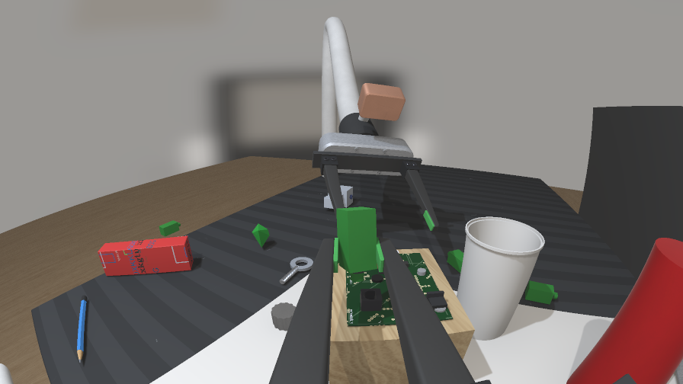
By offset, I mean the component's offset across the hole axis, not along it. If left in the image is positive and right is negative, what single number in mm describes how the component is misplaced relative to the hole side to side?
+7.5 mm
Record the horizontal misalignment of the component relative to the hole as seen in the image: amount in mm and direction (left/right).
7.5 mm left
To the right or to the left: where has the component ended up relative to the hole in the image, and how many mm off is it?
To the left, 7.5 mm
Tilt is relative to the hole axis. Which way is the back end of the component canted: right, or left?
It's canted left.
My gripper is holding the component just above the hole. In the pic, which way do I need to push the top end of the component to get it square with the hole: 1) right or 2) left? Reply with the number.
1
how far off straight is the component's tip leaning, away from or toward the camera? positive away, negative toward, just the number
-15°
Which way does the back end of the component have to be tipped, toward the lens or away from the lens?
Toward the lens
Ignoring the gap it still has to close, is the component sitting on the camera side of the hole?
Yes
